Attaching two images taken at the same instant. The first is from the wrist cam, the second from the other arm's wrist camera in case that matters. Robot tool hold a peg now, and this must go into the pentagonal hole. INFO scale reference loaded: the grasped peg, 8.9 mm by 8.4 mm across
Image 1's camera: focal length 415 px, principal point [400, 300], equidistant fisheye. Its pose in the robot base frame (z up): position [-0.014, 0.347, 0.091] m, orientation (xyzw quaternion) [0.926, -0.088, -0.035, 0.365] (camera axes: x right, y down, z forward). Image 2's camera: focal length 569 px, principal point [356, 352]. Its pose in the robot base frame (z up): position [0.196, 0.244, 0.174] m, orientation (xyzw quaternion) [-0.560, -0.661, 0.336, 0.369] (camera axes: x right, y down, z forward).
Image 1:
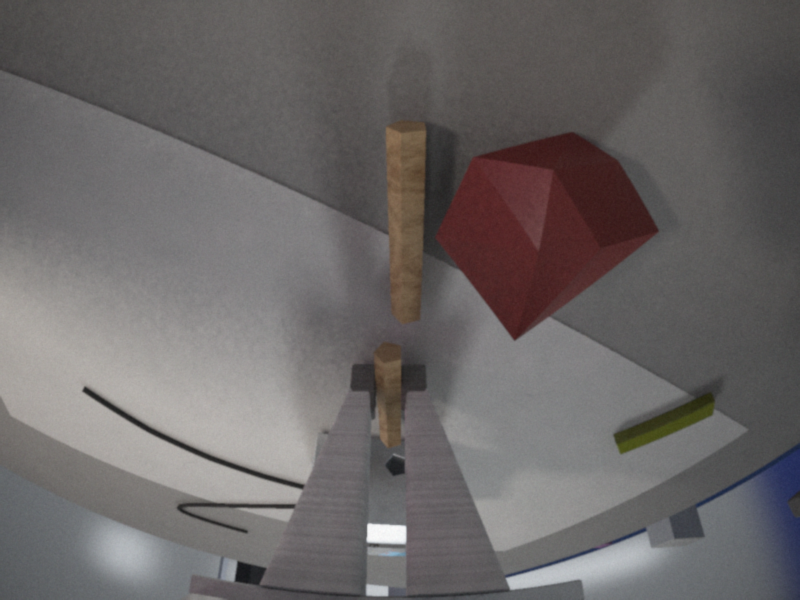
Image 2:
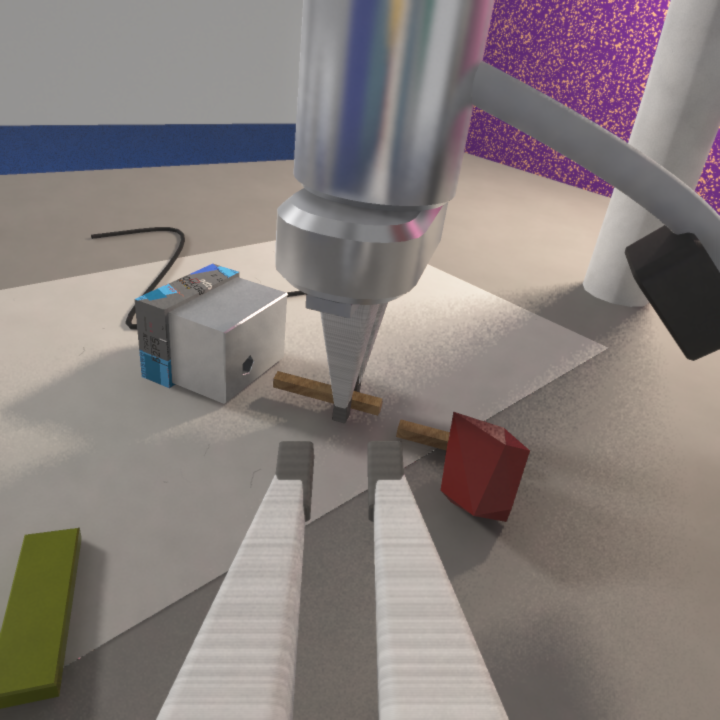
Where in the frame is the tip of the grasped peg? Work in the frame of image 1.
[391, 438]
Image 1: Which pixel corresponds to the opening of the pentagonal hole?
[397, 465]
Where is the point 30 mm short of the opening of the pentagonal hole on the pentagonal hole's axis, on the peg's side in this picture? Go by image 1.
[409, 433]
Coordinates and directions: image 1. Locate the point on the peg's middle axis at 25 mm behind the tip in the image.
[390, 406]
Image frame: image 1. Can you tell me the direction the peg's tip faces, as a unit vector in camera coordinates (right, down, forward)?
[0.00, 0.73, 0.68]
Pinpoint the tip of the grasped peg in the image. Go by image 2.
[276, 379]
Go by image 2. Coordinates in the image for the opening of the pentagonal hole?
[248, 365]
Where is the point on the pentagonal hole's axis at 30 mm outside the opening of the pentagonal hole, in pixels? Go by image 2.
[298, 384]
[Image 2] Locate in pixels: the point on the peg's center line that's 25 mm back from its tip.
[321, 391]
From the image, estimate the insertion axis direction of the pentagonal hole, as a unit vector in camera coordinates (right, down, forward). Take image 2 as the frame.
[-0.90, -0.31, 0.32]
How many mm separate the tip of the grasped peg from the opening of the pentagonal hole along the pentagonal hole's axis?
14 mm
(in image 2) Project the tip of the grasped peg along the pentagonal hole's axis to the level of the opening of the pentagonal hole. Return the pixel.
[252, 370]
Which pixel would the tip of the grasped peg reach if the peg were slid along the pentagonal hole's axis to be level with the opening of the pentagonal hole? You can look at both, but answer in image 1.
[387, 453]
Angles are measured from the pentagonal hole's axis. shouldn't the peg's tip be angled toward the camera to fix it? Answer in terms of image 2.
no
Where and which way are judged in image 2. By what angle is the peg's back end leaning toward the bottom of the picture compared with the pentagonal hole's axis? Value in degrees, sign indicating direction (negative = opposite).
-5
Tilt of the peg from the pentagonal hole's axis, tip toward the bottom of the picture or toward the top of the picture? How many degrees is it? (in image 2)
5° down
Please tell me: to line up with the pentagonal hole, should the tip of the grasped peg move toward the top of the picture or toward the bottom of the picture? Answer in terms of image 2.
up
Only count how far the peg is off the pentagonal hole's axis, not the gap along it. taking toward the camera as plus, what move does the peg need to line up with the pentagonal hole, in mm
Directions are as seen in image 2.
+7 mm
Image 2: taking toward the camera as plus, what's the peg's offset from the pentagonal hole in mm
-7 mm
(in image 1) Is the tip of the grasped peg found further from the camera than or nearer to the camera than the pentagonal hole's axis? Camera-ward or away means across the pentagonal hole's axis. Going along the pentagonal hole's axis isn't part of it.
further
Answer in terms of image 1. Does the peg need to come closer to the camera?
Yes.
